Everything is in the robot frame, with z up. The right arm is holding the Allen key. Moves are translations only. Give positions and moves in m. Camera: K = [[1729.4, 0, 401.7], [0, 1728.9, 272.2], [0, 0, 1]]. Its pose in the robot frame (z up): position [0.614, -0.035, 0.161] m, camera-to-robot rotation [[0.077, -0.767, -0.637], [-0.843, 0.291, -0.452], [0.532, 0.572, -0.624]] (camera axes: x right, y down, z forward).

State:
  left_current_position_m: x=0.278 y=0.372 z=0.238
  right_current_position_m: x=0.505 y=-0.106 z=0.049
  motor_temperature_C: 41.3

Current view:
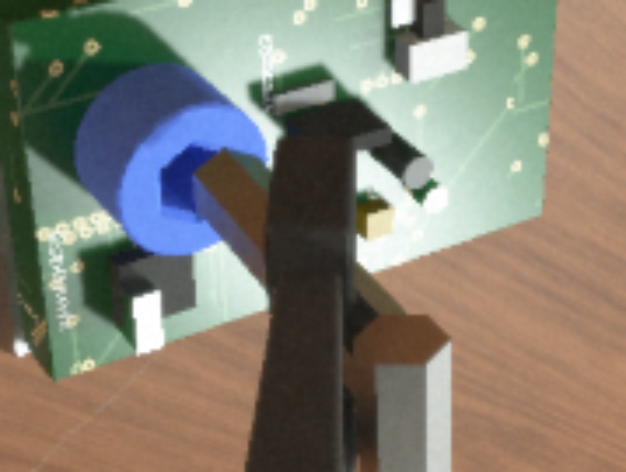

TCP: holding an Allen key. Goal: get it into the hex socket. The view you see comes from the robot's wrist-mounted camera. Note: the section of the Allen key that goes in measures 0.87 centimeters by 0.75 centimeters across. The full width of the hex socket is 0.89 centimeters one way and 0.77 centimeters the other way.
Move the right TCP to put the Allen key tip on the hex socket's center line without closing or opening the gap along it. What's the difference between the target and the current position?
x=-0.004 y=0.000 z=0.000
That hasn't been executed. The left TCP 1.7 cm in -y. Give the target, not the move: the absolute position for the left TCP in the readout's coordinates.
x=0.278 y=0.355 z=0.238
